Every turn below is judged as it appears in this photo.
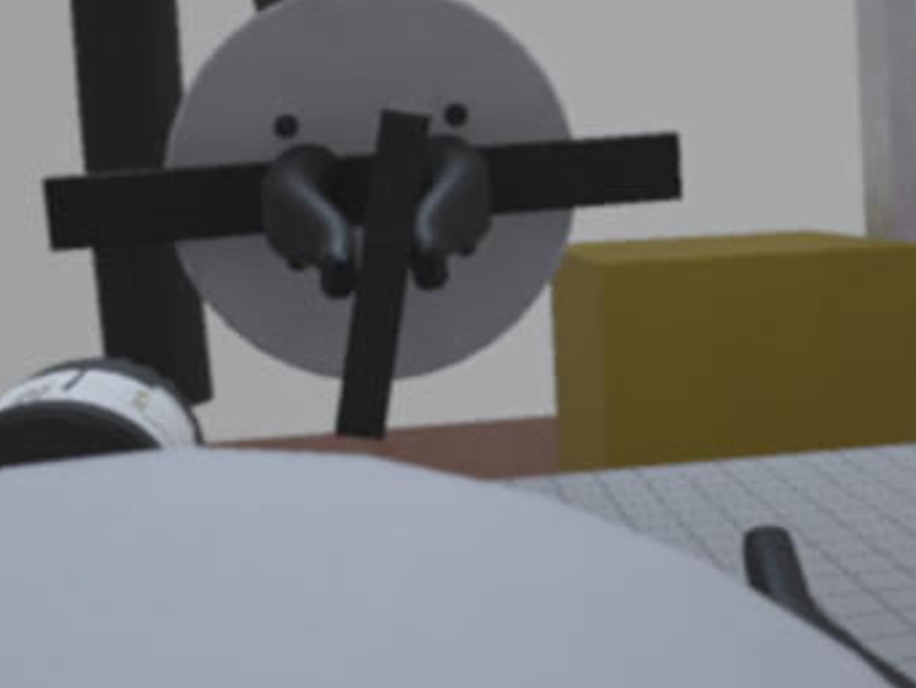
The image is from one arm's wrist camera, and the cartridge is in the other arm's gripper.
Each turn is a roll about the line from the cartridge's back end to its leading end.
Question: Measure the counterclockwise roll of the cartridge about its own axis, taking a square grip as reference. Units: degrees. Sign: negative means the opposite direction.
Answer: -13
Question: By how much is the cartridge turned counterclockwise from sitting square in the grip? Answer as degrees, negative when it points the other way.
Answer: -13
